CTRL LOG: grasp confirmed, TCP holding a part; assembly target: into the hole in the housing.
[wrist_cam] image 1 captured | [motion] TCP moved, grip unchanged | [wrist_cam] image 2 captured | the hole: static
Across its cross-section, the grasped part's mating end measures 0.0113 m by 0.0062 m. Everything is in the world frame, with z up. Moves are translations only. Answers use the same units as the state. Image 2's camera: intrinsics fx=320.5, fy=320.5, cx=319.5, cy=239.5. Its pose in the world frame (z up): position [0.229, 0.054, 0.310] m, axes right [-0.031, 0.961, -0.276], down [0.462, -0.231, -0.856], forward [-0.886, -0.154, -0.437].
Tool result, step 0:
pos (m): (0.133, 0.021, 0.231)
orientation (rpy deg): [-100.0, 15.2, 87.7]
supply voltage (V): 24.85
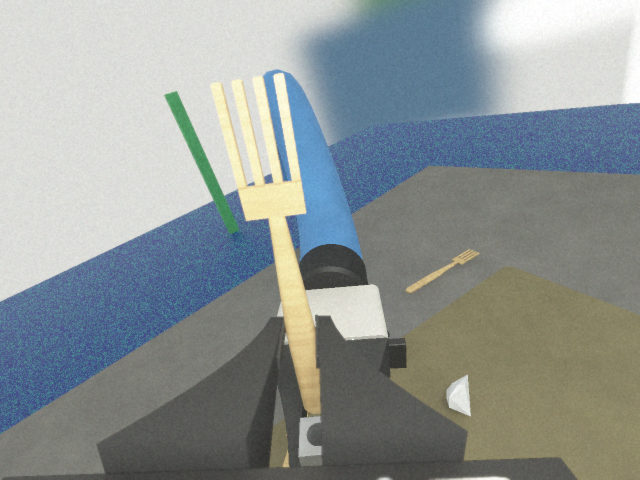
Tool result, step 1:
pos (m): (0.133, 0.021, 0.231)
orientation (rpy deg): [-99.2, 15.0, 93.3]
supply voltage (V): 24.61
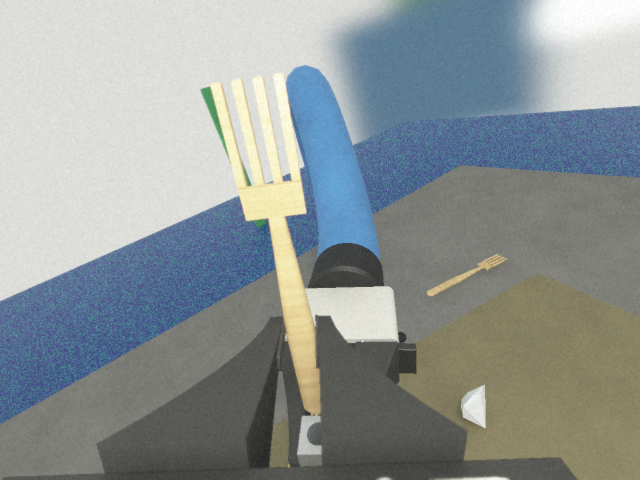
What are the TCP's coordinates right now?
(0.133, 0.021, 0.231)
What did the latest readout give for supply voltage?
24.61 V
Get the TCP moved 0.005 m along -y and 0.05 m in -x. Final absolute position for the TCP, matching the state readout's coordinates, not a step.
(0.083, 0.016, 0.231)
